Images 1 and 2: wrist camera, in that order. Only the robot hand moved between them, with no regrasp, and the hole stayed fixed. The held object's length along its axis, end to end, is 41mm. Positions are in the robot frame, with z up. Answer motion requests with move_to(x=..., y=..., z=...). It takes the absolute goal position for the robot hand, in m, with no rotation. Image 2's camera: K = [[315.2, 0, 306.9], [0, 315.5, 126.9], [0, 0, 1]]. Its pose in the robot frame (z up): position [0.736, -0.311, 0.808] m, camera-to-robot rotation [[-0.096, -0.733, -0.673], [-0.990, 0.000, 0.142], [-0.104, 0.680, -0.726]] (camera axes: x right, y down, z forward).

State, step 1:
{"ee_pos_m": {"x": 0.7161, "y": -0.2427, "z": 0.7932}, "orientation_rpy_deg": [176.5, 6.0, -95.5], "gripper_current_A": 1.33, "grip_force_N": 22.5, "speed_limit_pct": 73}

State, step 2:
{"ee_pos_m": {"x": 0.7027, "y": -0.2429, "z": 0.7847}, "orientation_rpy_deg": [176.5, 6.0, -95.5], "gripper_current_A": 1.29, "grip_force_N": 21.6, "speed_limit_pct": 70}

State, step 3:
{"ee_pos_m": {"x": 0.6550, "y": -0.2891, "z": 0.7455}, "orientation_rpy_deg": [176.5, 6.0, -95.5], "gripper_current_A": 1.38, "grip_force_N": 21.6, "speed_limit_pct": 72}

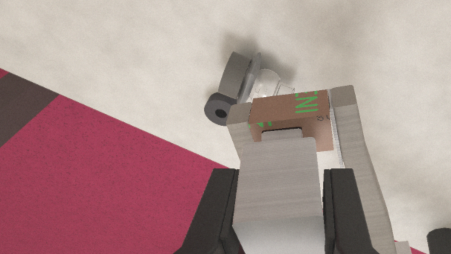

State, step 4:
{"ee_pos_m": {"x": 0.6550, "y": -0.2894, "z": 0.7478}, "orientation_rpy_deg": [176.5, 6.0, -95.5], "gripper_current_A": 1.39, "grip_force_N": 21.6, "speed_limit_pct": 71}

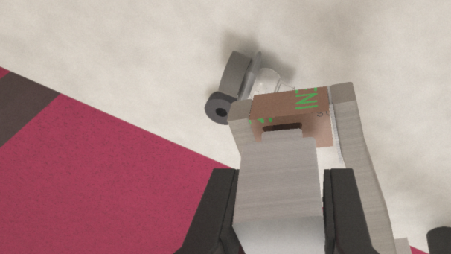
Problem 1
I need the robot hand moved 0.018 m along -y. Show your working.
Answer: Now at {"x": 0.6550, "y": -0.2894, "z": 0.7478}
Move by {"x": 0.0000, "y": -0.0180, "z": 0.0000}
x: 0.6550 + 0.0000 = 0.6550
y: -0.2894 - 0.0180 = -0.3074
z: 0.7478 + 0.0000 = 0.7478
Answer: move_to(x=0.6550, y=-0.3074, z=0.7478)
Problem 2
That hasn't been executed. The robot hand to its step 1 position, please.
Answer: move_to(x=0.7161, y=-0.2427, z=0.7932)
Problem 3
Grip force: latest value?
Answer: 21.6 N
